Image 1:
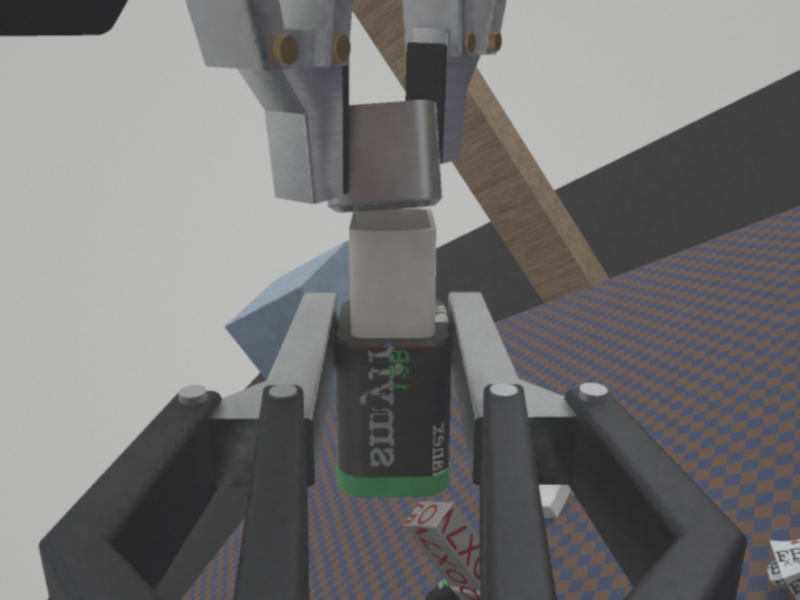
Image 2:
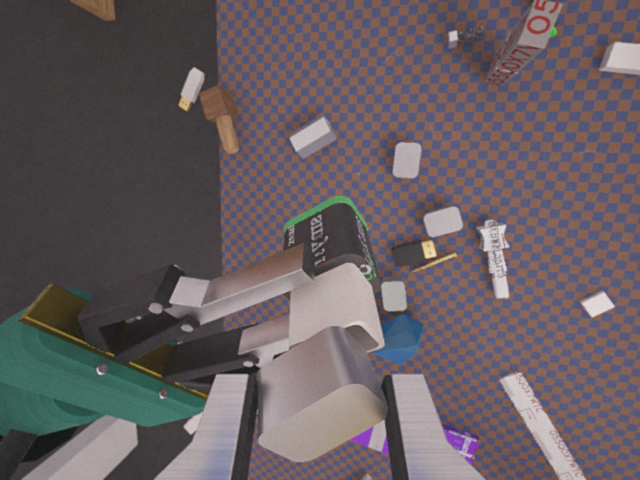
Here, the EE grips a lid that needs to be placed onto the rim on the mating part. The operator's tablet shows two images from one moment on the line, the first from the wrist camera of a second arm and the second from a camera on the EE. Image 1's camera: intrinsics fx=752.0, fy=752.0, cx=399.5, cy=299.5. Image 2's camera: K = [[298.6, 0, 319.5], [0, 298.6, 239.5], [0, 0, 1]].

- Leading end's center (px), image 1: (385, 206)
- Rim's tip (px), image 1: (392, 218)
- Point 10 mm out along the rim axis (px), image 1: (392, 174)
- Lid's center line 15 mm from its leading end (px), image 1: (380, 137)
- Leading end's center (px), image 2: (313, 364)
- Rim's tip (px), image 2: (336, 347)
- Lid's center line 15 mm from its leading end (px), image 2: (323, 410)
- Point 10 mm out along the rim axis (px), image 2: (339, 377)
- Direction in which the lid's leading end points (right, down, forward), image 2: [-0.20, -0.50, 0.84]
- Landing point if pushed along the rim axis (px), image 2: (313, 352)
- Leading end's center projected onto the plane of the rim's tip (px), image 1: (385, 225)
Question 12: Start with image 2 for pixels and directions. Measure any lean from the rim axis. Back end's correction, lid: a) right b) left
b
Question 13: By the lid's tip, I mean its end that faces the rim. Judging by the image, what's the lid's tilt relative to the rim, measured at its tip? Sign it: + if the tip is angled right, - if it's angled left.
-9°
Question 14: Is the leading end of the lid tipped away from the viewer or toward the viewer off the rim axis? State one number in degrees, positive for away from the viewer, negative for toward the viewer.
10
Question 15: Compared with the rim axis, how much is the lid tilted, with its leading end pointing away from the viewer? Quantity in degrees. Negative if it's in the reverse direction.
10
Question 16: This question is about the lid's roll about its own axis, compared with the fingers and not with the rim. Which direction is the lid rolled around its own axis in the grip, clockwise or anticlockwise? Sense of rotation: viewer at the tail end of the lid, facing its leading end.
Anticlockwise
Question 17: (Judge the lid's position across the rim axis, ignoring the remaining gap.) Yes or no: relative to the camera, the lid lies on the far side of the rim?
Yes
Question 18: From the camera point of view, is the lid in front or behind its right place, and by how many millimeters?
Behind, 3 mm
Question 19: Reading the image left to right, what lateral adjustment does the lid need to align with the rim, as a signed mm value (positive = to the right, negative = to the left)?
+8 mm
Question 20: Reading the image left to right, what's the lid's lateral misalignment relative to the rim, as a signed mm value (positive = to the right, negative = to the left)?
-8 mm
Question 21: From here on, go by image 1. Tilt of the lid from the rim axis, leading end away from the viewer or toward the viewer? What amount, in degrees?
Toward, 13 degrees
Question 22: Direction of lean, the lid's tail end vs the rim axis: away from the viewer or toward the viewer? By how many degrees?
Away, 13 degrees
